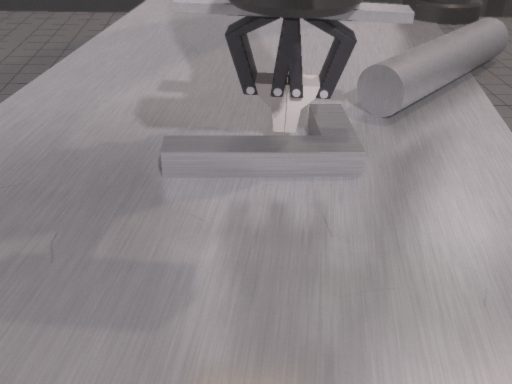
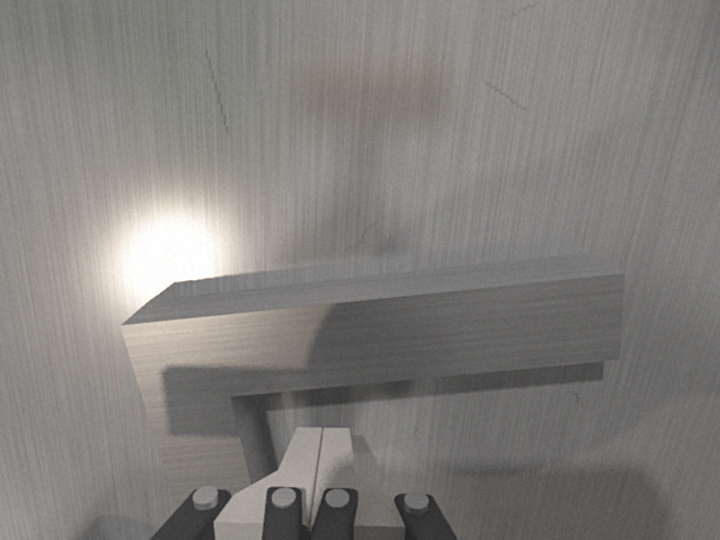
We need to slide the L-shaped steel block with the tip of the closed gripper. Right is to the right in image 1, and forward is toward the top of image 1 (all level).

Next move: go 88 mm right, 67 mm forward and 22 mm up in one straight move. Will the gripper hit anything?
Yes
